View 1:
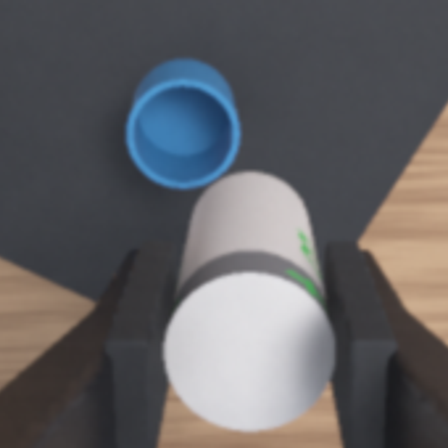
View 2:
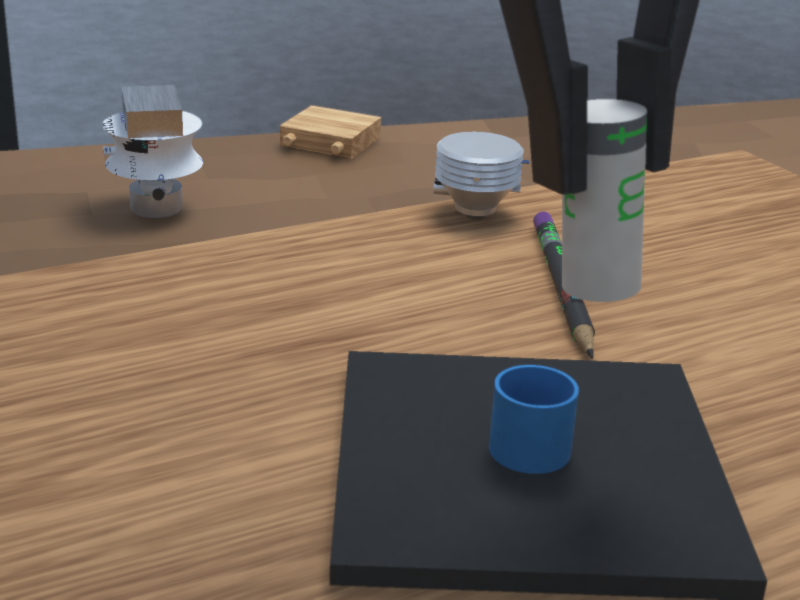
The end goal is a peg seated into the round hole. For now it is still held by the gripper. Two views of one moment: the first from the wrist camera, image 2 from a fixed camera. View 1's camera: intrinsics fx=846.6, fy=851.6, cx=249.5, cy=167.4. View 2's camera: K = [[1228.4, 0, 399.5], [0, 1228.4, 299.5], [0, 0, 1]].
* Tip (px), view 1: (250, 229)
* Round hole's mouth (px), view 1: (183, 135)
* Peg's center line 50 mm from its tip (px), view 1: (250, 327)
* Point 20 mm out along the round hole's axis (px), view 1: (183, 158)
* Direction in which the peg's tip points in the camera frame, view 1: [0.00, -0.24, 0.97]
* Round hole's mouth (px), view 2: (536, 385)
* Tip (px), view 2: (601, 285)
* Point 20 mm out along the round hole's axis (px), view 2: (542, 334)
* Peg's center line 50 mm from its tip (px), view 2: (603, 139)
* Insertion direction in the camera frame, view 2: [-0.04, 0.89, 0.45]
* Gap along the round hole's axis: 40.2 mm
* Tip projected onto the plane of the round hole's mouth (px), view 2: (588, 390)
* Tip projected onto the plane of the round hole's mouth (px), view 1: (239, 171)
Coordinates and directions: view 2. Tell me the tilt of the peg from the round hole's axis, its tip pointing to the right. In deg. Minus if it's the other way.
+6
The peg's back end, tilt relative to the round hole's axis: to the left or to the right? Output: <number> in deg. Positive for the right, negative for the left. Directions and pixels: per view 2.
-6
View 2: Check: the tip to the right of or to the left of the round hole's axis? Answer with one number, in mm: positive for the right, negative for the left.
+17.6
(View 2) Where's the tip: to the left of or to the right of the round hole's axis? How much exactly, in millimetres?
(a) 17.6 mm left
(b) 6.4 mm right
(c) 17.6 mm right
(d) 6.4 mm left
c
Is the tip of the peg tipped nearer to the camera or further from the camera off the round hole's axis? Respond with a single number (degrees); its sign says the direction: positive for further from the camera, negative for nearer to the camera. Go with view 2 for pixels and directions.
-1
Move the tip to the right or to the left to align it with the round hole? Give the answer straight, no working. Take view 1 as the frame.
Left
